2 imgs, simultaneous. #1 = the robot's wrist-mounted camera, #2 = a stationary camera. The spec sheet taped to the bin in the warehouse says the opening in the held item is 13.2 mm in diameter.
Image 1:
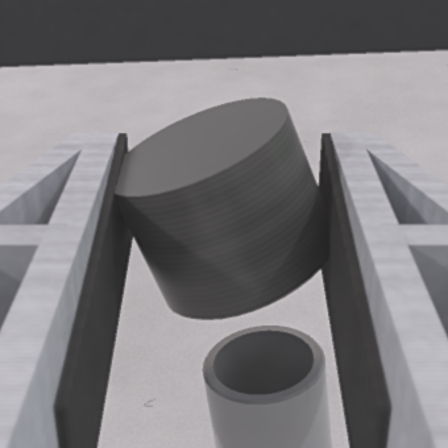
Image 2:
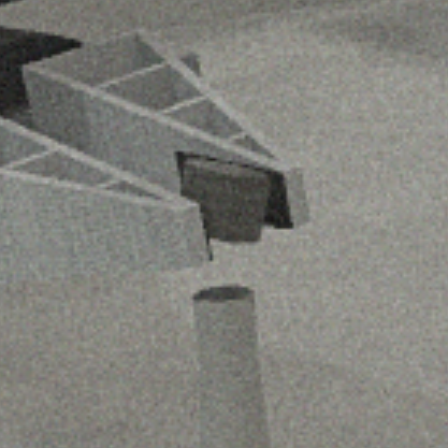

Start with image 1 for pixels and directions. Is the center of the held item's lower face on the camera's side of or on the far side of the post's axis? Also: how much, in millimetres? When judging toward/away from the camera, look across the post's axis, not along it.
0.7 mm to the camera's side
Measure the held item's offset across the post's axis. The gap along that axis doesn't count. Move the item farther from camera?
Yes
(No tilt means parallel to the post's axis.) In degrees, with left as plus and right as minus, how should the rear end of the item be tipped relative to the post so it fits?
-14.9°
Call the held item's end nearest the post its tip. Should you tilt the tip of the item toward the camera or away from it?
away
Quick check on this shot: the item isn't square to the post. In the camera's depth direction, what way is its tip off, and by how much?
Toward the camera, 4.0°
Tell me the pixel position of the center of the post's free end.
(263,361)
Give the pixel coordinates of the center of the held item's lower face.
(250,265)
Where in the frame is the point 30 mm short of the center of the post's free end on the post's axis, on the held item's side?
(226,67)
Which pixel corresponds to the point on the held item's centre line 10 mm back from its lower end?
(207,169)
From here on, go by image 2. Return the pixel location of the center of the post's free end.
(223,293)
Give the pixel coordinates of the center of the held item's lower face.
(217,234)
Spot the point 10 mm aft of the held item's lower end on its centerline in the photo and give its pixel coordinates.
(226,182)
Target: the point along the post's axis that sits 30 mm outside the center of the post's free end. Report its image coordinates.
(212,138)
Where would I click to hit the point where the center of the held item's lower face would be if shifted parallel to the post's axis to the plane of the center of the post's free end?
(221,293)
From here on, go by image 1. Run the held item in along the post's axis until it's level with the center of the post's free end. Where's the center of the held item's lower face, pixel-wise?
(262,365)
